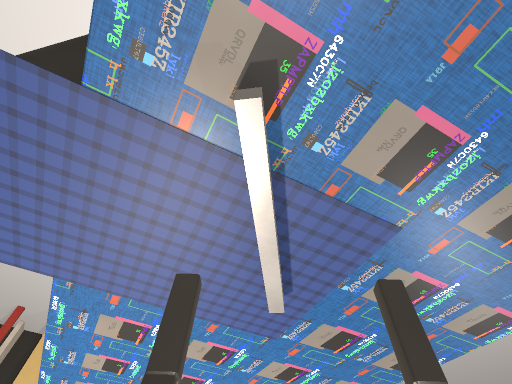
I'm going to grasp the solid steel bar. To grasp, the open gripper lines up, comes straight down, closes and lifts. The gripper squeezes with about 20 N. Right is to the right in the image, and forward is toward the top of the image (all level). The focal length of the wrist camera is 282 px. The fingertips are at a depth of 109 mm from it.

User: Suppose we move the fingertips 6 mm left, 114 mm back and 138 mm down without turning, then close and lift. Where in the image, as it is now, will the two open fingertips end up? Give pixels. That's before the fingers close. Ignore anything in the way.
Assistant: (233, 233) and (299, 235)

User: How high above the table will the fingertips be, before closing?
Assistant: 18 mm

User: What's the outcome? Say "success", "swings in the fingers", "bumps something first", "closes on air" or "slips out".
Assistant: success
